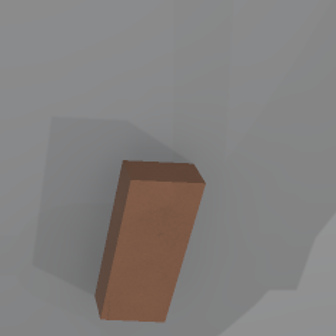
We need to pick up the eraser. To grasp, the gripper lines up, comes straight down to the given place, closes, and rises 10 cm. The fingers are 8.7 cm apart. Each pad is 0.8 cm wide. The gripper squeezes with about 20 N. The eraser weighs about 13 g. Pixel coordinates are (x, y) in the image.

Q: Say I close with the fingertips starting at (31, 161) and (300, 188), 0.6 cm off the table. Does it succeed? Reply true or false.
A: true
